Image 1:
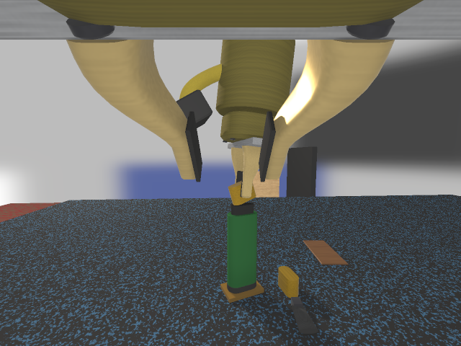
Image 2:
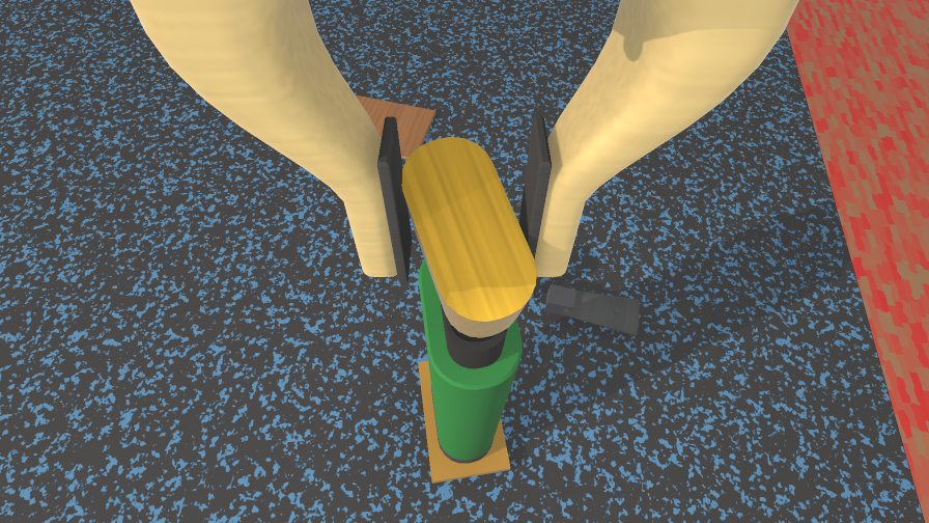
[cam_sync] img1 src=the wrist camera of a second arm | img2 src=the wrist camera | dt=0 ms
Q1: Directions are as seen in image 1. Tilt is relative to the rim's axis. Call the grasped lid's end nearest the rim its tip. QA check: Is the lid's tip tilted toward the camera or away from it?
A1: The tip is tilted 4° away from the camera.

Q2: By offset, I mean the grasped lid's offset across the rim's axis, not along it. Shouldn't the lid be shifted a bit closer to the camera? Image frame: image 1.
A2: Yes

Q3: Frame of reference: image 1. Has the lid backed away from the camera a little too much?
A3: Yes

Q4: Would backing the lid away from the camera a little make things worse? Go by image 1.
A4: Yes

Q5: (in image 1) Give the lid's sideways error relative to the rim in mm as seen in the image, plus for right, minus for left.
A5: +2.6 mm

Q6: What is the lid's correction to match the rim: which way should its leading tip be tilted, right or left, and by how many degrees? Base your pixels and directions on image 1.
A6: Left, 15 degrees

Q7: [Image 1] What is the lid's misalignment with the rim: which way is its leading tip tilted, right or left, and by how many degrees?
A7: Right, 15 degrees

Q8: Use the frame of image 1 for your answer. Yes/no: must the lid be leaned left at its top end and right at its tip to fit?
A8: no
